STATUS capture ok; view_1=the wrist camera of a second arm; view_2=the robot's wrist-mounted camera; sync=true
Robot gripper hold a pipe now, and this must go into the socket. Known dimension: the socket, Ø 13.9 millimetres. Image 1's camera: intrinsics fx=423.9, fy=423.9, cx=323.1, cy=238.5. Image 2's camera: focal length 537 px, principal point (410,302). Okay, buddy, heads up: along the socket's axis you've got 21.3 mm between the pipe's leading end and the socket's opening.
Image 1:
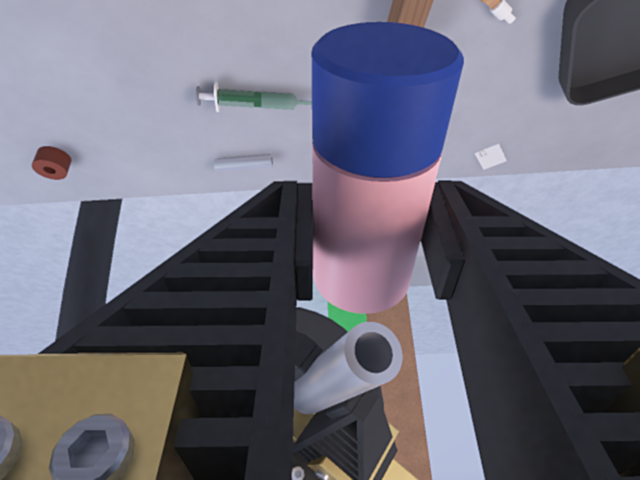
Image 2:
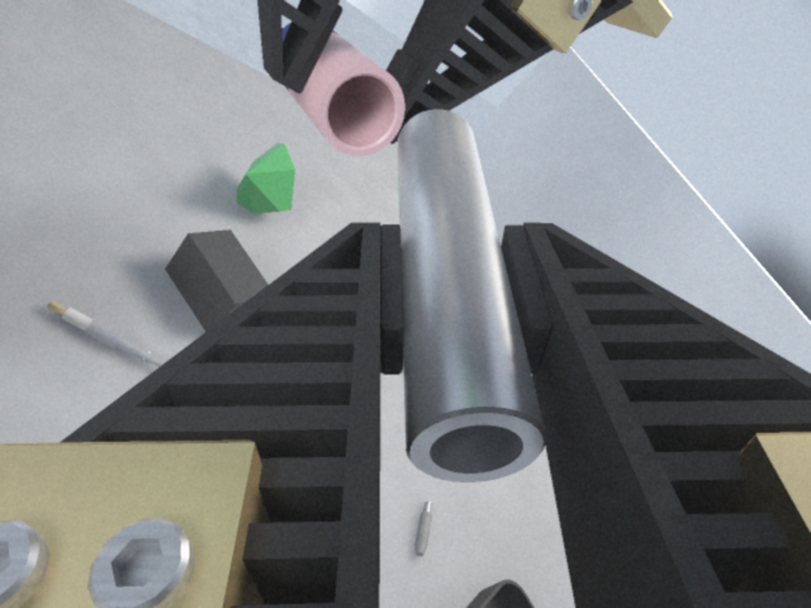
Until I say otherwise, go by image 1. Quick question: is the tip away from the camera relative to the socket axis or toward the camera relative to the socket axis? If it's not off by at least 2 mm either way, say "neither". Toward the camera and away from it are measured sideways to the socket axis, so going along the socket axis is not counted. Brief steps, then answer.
Image 1: tip at (373,352), socket at (361,273)
Image 2: tip at (435,147), socket at (363,113)
Let g be the gap along the axis, d the offset away from image 1's camera, and s the offset to the right in image 1
s ≈ 4.6 mm
In image 1 it looks 16.2 mm out along the axis: 0.65 g - 0.76 d + 0.03 s = 16.2
In image 2 it looks 12.5 mm out along the axis: 0.47 g + 0.39 d + 0.8 s = 12.5
Solving: g = 21.2 mm, d = -3.0 mm
So: toward

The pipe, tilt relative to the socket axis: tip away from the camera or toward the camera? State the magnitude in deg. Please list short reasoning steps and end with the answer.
Tip at (373,352)
50 mm back along its center line: (313,389)
If it were straight, that would be at (357,439)
The difference has a component of 35.8 px away from the camera
At about 3.27 px/mm, that's 35.8 / 3.27 = 10.9 mm
Its tail end leans asin(10.9 / 50) = 13° that way, so its tip points toward the camera
So: toward, 13 deg

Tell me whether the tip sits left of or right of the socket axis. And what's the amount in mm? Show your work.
Tip at (373,352), socket at (361,273)
Gap along the axis ≈ 21.3 mm
Pushed straight in, it lands at (385,289)
Its miss has a component of 25.7 px right
Scale that way ≈ 5.59 px/mm
Offset = 25.7 / 5.59 = 4.6 mm
So: right, 4.6 mm

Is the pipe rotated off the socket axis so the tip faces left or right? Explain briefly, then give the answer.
Tip at (373,352)
50 mm back along its center line: (313,389)
If it were straight, that would be at (357,439)
The difference has a component of 51.7 px left
At about 3.3 px/mm, that's 51.7 / 3.3 = 15.7 mm
Its tail end leans asin(15.7 / 50) = 18° that way, so its tip points right
So: right
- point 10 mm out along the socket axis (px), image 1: (357,306)
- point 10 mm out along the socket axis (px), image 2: (382,132)
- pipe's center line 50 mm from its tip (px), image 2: (467,386)
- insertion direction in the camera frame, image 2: [-0.41, -0.59, 0.70]
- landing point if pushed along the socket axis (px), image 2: (388,105)
